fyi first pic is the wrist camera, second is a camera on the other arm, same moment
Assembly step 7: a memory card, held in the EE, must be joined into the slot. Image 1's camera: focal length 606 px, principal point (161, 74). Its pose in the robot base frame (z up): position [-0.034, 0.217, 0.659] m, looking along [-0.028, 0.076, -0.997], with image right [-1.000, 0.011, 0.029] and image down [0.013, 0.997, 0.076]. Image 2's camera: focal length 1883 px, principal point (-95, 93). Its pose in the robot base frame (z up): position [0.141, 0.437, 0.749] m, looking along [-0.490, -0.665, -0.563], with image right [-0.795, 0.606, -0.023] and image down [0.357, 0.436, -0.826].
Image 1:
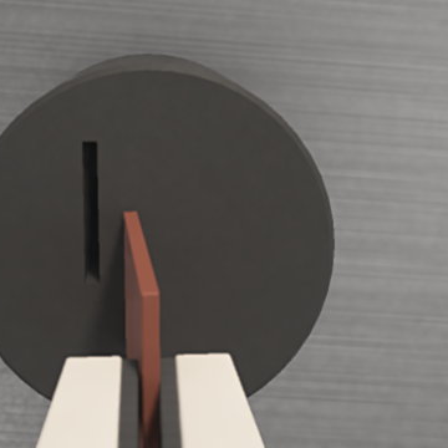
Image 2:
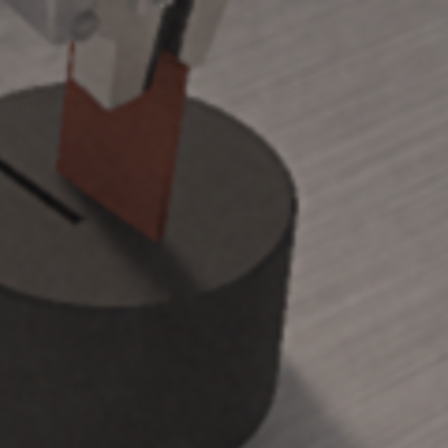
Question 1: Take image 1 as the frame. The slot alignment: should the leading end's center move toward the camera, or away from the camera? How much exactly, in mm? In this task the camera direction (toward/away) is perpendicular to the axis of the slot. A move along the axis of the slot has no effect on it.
Toward, 10.6 mm

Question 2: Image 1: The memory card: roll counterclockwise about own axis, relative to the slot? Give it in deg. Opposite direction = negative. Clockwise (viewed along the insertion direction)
0

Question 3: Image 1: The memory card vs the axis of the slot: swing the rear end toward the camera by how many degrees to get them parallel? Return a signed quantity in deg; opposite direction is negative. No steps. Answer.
-1

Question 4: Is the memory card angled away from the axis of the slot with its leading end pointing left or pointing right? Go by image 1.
Left

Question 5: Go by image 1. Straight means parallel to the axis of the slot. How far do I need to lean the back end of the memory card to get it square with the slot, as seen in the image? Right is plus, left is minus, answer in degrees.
-5°

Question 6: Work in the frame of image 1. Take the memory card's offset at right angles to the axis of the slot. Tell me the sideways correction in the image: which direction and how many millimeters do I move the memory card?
Left, 8.4 mm

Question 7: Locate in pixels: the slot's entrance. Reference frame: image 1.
(91, 212)

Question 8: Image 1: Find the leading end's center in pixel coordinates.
(131, 280)

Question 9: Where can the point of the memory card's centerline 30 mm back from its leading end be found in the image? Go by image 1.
(149, 382)

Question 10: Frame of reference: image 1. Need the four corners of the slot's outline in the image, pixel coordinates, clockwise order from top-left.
(81, 141), (97, 141), (100, 283), (84, 283)

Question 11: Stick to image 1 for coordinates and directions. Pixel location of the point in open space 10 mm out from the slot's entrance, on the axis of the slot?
(85, 232)

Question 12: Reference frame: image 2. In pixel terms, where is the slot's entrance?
(31, 187)

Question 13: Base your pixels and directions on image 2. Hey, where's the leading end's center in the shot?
(108, 204)

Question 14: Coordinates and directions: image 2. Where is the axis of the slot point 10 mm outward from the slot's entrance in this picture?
(32, 138)

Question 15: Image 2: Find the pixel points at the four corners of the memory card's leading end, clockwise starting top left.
(55, 172), (65, 168), (164, 238), (154, 242)

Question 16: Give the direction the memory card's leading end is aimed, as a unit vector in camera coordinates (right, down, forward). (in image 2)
[-0.05, 0.86, 0.51]

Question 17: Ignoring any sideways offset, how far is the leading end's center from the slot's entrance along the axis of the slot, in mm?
0.2 mm

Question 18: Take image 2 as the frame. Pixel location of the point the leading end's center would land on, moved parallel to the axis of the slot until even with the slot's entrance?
(108, 205)

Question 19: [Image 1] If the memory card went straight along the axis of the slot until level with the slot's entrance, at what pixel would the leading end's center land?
(131, 280)

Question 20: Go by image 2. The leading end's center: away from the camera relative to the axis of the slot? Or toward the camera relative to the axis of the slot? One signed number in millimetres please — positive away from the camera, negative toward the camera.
-4.2

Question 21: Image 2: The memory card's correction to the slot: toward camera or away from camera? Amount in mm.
Away from camera, 4.2 mm.

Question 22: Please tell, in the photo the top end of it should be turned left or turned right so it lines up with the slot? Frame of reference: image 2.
left

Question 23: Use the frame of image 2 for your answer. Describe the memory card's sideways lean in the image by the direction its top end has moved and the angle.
Right, 4°
